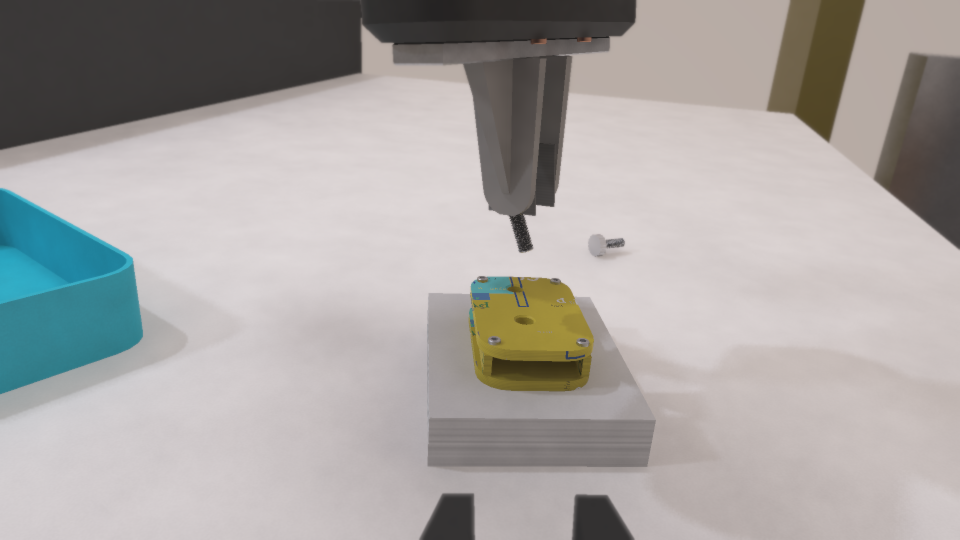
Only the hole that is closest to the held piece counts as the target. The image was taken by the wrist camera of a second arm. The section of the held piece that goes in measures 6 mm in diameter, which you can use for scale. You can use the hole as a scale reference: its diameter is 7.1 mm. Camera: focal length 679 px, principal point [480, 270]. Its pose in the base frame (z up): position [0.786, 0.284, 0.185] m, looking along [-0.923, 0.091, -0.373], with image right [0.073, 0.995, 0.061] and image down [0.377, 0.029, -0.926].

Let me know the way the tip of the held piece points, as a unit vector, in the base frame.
[0.17, 0.33, -0.93]
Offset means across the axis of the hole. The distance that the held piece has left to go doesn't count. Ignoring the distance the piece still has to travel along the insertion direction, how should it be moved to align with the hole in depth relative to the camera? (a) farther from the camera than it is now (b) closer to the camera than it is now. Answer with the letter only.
b
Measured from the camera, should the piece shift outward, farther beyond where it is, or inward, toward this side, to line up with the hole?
Inward
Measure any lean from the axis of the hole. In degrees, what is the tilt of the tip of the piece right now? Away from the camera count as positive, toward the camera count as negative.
-7°
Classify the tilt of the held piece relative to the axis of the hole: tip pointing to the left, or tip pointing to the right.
right
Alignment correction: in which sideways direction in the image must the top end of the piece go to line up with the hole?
Right
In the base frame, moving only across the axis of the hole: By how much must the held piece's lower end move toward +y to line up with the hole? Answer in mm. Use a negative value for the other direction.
+1
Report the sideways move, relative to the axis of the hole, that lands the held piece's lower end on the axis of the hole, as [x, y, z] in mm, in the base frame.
[2.4, 1.5, 0.0]
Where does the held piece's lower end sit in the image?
[526, 250]
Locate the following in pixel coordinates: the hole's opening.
[524, 319]
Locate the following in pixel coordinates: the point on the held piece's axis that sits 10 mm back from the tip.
[519, 225]
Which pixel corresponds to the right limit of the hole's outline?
[534, 320]
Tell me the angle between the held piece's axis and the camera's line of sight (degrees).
78°
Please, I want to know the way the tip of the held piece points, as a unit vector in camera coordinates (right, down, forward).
[0.28, 0.94, 0.22]
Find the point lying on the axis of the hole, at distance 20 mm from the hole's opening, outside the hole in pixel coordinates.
[529, 271]
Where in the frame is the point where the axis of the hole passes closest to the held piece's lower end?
[531, 252]
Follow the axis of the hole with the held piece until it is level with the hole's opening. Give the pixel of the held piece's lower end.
[520, 316]
